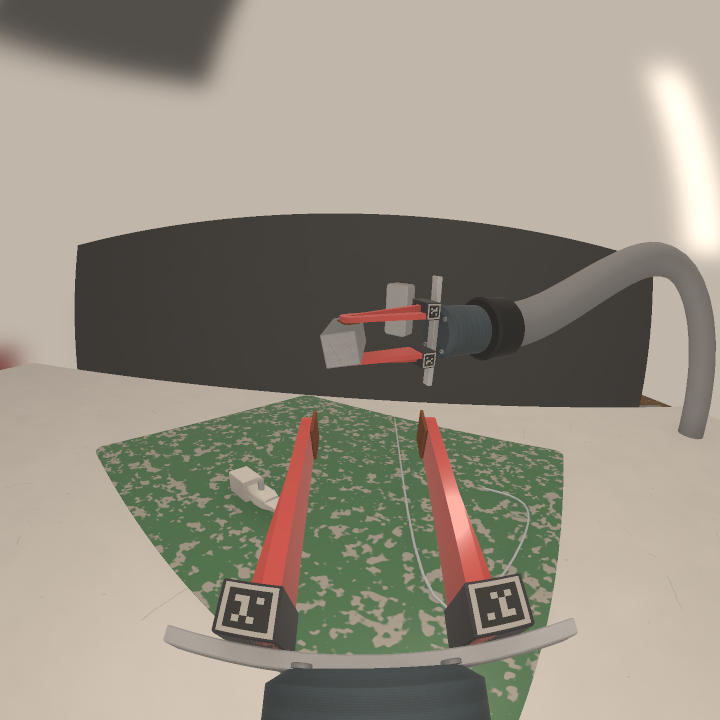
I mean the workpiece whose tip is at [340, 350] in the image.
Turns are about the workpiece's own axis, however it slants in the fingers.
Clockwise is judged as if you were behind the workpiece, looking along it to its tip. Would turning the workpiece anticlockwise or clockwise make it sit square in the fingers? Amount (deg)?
Anticlockwise, 11°
